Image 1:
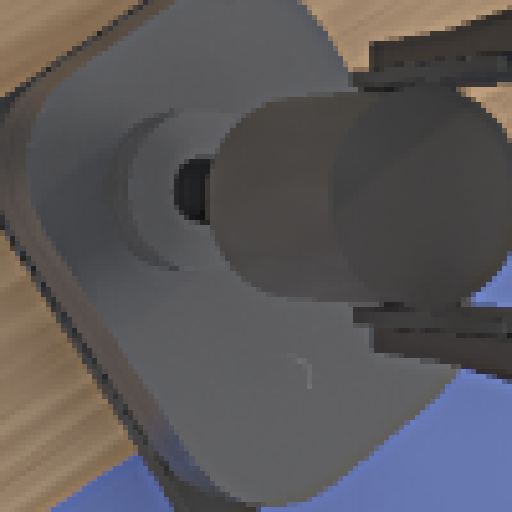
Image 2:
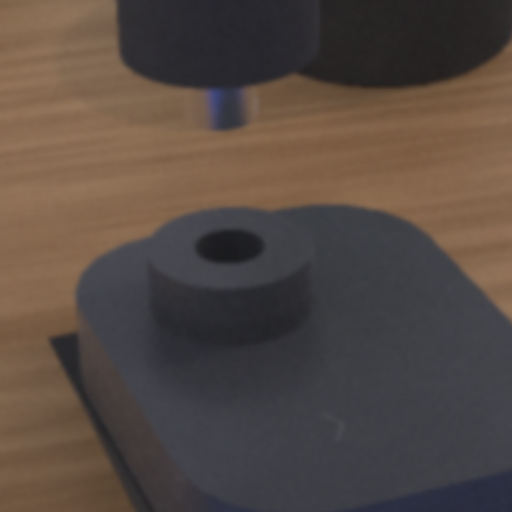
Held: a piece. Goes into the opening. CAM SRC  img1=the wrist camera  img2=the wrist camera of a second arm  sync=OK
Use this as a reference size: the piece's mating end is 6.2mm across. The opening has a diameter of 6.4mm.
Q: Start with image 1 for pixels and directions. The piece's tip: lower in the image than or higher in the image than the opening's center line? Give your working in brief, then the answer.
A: Leading end at (265, 198), opening at (204, 190)
Gap along the axis ≈ 13.5 mm
Pushed straight in, it lands at (203, 199)
Its miss has a component of 9.1 px toward the bottom of the picture
Scale that way ≈ 10.77 px/mm
Offset = 9.1 / 10.77 = 0.8 mm
Final answer: Lower
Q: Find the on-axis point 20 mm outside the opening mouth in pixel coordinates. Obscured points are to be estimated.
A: (299, 188)
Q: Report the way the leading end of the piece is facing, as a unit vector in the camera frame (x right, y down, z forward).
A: [-0.50, 0.03, 0.86]
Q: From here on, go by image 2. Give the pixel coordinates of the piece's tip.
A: (221, 116)
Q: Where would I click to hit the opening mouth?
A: (229, 246)
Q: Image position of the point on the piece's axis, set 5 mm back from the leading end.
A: (219, 64)
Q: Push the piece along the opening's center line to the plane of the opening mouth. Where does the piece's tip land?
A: (226, 250)
